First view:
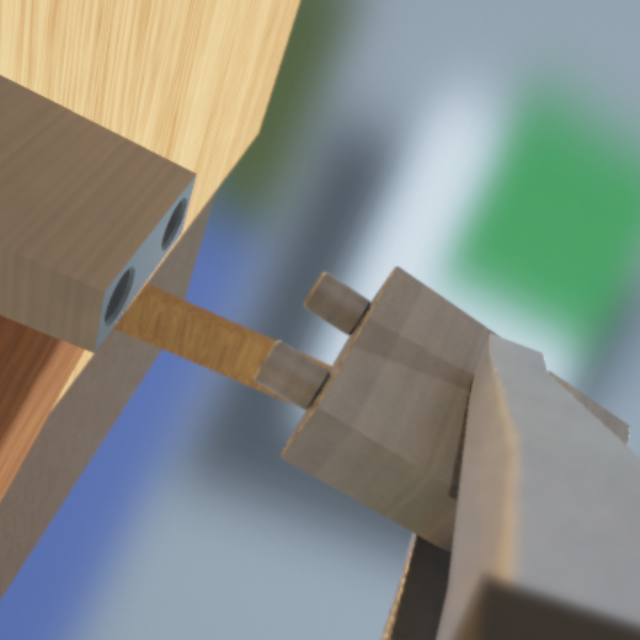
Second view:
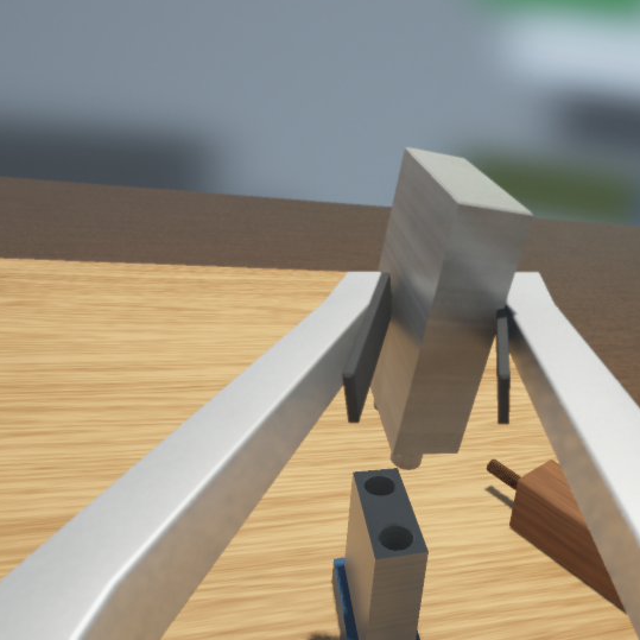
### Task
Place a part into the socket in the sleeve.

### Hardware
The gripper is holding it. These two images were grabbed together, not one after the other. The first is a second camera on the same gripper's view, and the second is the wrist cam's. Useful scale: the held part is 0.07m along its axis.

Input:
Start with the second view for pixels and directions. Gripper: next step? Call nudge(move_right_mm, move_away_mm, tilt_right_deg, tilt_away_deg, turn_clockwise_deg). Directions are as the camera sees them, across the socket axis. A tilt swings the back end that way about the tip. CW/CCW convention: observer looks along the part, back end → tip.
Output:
nudge(0.3, 0.0, -7, 5, 1)
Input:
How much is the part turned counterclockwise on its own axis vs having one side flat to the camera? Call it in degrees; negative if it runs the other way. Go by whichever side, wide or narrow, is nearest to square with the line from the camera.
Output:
23
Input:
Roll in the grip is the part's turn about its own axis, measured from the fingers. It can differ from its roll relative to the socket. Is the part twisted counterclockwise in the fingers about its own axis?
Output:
yes
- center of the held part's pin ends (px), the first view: x=290, y=321
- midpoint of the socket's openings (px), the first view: x=148, y=258
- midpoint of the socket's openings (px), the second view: x=387, y=508
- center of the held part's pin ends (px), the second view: x=395, y=432
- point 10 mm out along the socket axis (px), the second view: x=391, y=478
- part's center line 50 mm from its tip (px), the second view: x=441, y=258
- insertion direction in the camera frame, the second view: [-0.14, 0.94, 0.31]
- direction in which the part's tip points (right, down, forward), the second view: [-0.26, 0.89, 0.38]
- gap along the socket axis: 24 mm
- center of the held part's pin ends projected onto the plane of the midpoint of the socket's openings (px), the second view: x=386, y=508
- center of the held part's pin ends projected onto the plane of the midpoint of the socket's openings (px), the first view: x=149, y=256
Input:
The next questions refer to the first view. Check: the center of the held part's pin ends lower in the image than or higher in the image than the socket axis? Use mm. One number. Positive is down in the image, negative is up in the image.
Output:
0
